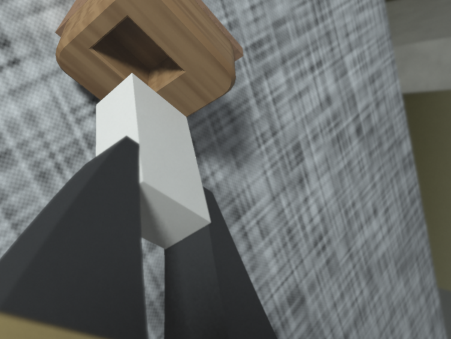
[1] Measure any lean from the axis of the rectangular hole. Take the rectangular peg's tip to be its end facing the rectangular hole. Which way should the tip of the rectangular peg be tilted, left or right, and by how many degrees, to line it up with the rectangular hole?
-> Right, 9 degrees

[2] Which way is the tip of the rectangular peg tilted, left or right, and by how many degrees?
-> Left, 9 degrees

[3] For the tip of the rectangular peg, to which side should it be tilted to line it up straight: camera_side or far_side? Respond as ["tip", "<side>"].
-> ["tip", "camera_side"]

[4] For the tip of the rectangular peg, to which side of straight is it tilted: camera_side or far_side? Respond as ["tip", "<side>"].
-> ["tip", "far_side"]

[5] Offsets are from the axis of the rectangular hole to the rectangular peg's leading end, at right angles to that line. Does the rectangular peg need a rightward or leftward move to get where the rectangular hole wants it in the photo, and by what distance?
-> Leftward, 3.7 mm

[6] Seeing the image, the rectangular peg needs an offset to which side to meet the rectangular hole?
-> The left

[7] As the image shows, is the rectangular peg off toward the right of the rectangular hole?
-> Yes

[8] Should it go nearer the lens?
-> Yes

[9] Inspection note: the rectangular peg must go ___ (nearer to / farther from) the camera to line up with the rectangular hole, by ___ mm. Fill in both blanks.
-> Nearer to, 4.6 mm

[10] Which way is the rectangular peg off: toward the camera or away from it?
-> Away from the camera, 4.6 mm.
